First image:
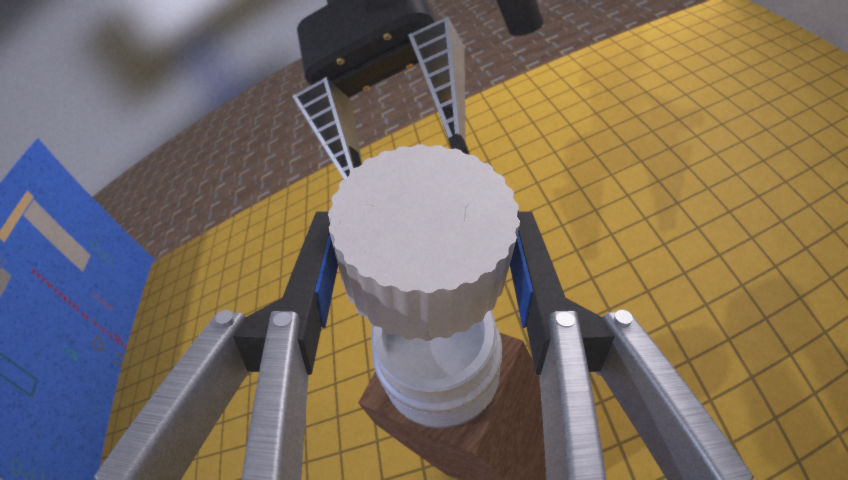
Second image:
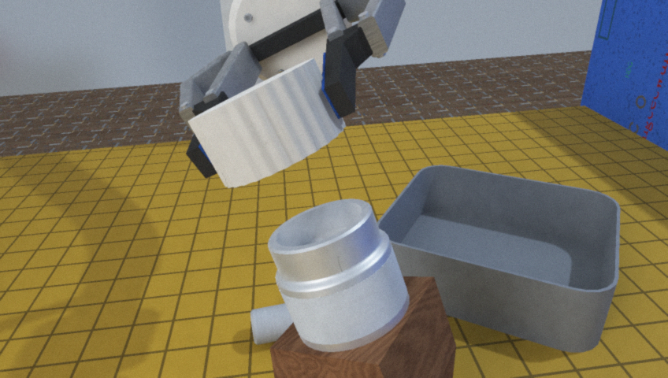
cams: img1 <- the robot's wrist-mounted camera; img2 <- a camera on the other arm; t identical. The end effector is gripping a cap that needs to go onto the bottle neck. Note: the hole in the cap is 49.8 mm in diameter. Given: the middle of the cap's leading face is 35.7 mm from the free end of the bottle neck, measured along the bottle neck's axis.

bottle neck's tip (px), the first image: [433, 330]
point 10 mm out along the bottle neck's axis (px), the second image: [310, 202]
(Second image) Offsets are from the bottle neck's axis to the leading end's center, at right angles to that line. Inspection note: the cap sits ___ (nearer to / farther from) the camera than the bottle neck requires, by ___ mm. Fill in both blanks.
Nearer to, 6.9 mm
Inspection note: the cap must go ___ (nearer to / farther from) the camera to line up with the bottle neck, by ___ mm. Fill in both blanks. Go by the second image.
Farther from, 6.9 mm
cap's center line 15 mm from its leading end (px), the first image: [423, 238]
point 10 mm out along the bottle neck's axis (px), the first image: [430, 319]
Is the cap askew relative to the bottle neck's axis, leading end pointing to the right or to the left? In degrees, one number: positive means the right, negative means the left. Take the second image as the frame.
6
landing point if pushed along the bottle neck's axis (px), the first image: [433, 314]
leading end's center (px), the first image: [423, 265]
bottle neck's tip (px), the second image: [318, 222]
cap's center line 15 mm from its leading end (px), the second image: [267, 120]
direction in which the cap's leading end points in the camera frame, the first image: [0.00, 0.60, 0.80]
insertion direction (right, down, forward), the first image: [0.10, 0.58, 0.81]
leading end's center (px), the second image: [285, 153]
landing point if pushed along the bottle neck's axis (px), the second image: [315, 230]
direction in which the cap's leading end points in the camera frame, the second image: [0.43, 0.86, 0.28]
